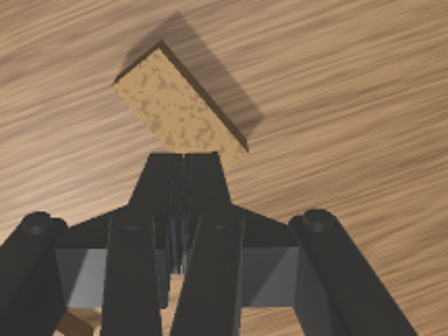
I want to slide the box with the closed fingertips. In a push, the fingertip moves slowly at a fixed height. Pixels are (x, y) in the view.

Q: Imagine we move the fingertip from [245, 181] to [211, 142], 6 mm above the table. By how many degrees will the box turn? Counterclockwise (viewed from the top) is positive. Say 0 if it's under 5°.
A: 0
